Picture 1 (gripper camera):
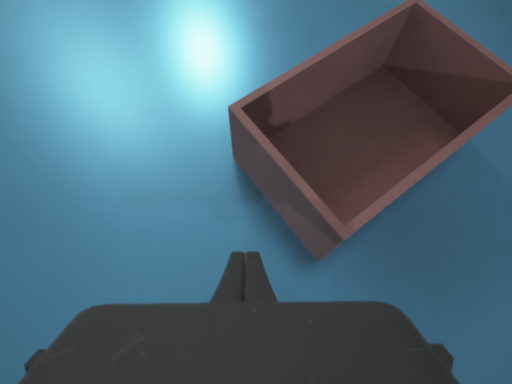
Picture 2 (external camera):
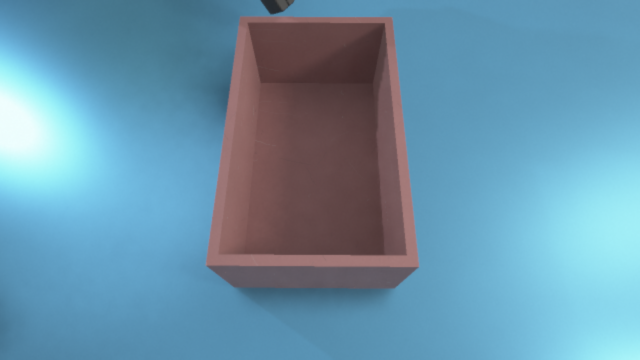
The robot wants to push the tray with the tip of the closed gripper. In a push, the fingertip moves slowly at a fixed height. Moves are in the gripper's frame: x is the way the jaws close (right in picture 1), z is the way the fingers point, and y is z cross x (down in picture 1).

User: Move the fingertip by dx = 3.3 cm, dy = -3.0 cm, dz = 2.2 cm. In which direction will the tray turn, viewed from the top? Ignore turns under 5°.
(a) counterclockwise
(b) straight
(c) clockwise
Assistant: b

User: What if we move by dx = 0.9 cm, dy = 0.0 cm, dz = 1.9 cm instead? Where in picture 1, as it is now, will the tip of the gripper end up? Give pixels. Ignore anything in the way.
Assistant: [263, 246]

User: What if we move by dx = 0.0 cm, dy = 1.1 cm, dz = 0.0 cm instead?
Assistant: [245, 288]
